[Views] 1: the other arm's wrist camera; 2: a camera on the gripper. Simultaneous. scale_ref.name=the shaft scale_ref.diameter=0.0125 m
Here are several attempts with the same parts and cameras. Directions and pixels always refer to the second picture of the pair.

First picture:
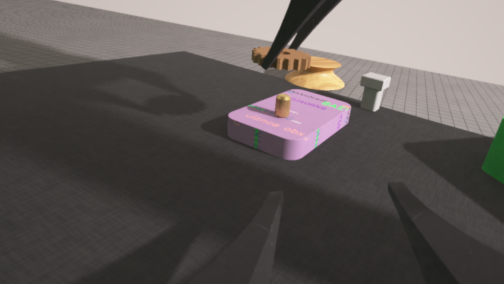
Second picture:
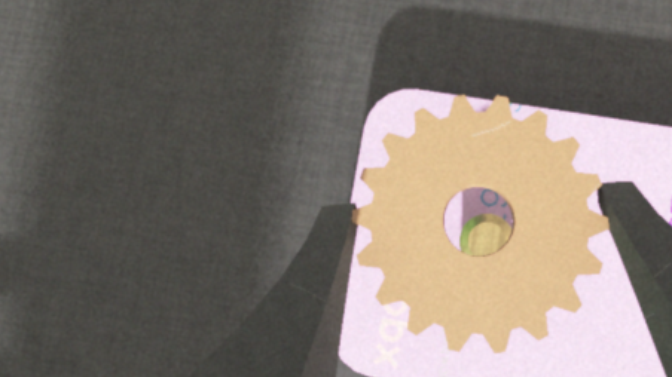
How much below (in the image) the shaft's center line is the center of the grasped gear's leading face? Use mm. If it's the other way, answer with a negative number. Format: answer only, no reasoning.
-3.8
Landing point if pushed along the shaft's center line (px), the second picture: [476, 224]
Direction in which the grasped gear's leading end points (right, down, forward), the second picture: [0.07, 0.21, 0.98]

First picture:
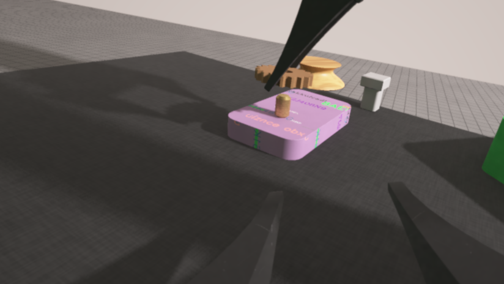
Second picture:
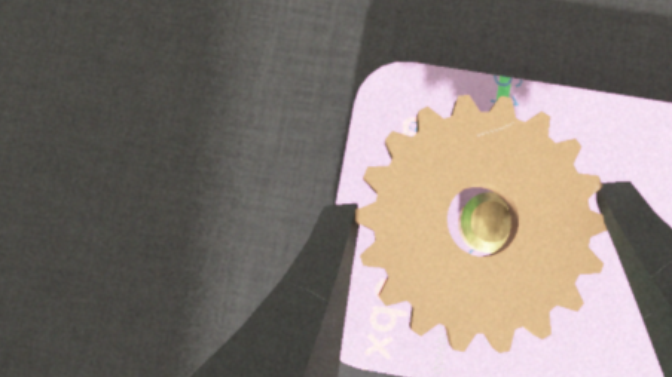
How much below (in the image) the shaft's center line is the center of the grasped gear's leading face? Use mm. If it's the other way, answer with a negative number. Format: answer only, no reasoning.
0.3
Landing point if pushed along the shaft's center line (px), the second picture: [472, 223]
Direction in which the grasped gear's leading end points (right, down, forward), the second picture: [-0.06, 0.22, 0.97]

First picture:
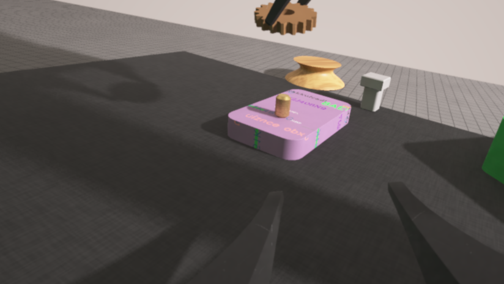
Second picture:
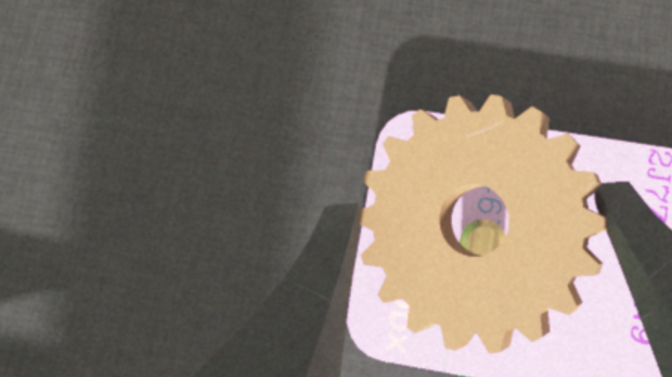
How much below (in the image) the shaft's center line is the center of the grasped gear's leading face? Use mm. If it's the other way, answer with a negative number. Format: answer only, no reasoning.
-3.7
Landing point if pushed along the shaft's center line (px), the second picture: [480, 228]
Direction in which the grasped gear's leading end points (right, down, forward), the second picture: [0.33, 0.18, 0.92]
